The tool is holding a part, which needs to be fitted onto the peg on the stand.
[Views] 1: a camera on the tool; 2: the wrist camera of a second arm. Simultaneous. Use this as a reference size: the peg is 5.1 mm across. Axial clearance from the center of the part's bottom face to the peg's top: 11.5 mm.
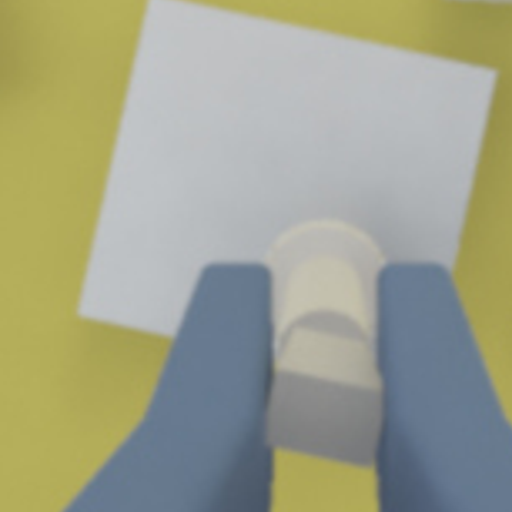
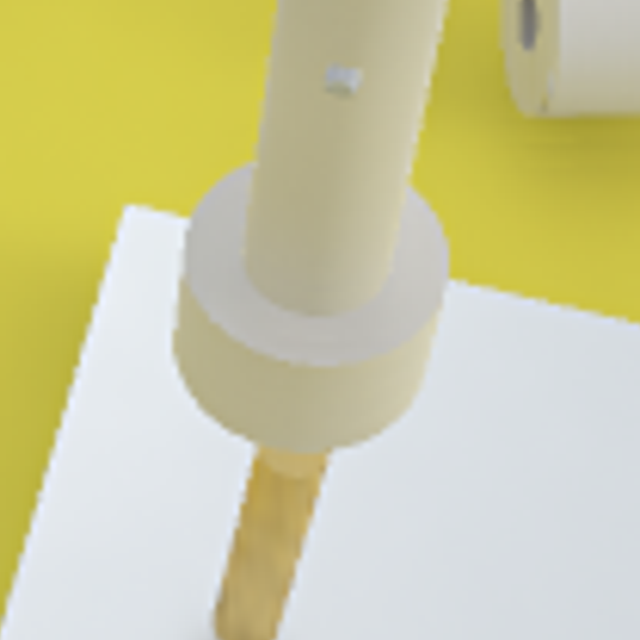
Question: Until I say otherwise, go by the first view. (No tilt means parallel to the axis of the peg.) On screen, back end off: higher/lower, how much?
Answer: Lower, 3°
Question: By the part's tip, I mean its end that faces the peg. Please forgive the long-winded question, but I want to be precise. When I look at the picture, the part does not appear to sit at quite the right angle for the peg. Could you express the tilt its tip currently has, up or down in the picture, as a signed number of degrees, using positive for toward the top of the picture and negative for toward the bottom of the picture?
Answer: +3°
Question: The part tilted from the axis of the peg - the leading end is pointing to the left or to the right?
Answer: left
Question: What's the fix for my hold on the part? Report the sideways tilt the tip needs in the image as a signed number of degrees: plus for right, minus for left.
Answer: 2°
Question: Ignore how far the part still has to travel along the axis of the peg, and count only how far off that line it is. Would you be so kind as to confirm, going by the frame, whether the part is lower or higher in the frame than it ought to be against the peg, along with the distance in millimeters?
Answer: Lower, 1.5 mm
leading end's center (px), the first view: [324, 282]
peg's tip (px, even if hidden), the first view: [327, 266]
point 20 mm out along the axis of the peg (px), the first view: [321, 275]
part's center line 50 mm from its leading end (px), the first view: [324, 346]
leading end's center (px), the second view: [299, 348]
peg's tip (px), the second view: [294, 446]
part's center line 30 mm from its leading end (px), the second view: [350, 62]
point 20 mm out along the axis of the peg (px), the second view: [342, 272]
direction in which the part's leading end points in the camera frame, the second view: [0.09, 0.53, 0.84]
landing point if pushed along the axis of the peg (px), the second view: [273, 445]
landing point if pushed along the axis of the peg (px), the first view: [327, 276]
